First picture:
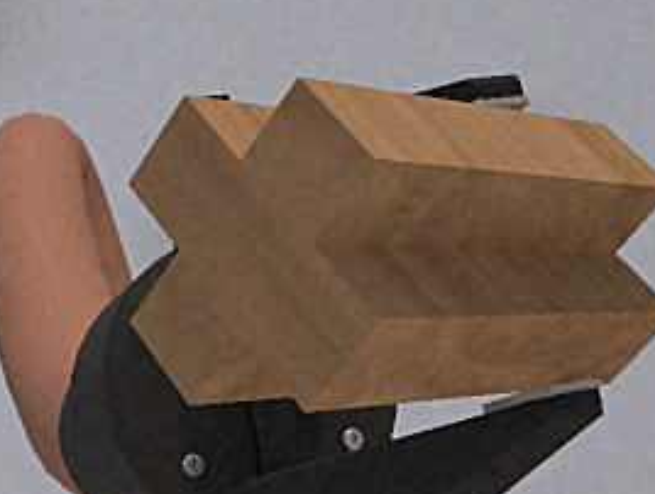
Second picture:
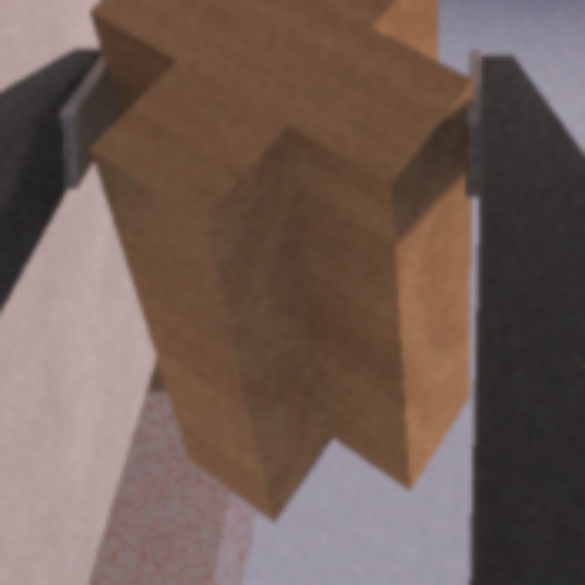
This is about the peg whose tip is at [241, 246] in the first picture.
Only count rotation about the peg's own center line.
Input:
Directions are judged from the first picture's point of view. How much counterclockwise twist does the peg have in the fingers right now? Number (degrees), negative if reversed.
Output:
31
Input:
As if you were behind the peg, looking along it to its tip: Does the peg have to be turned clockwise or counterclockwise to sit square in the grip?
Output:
counterclockwise
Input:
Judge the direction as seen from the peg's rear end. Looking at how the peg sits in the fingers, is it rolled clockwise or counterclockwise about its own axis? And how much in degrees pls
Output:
31° clockwise
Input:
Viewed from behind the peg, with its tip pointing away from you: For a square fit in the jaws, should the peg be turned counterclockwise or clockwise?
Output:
counterclockwise
